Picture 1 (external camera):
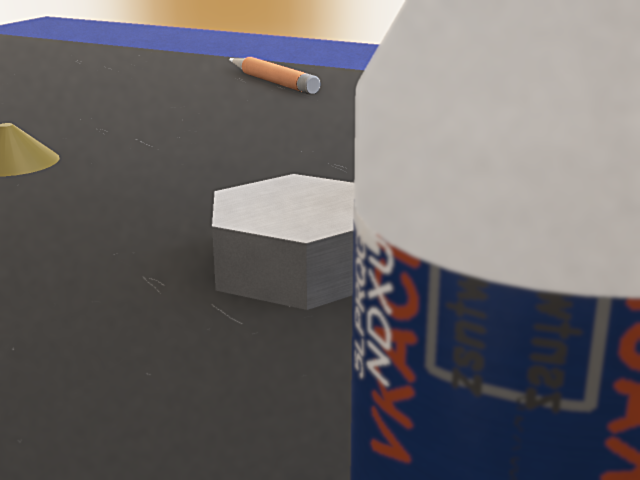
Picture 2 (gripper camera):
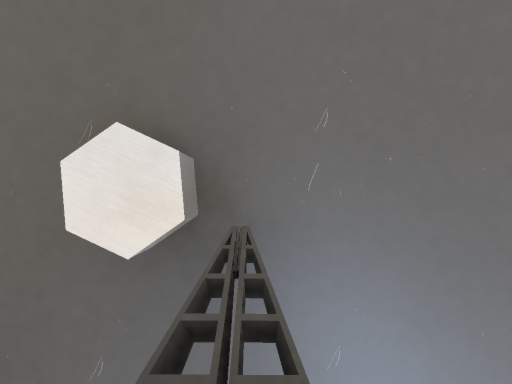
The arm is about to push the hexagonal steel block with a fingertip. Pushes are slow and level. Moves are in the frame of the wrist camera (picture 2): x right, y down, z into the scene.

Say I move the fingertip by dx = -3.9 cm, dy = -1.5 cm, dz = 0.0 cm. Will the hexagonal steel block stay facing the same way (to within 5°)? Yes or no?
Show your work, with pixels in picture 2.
The push goes from (240, 230) to (176, 206).
In picture 2, it goes mostly left.
The center of mass is at (136, 190).
The push's line passes through the center of mass.
Pushing left, through the center of mass, slides it with almost no turn.
Answer: Yes

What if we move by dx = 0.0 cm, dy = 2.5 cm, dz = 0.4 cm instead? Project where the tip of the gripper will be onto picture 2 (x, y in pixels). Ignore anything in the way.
(241, 269)

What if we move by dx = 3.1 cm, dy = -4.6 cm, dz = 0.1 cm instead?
(291, 155)

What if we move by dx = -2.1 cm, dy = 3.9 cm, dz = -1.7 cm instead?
(197, 310)
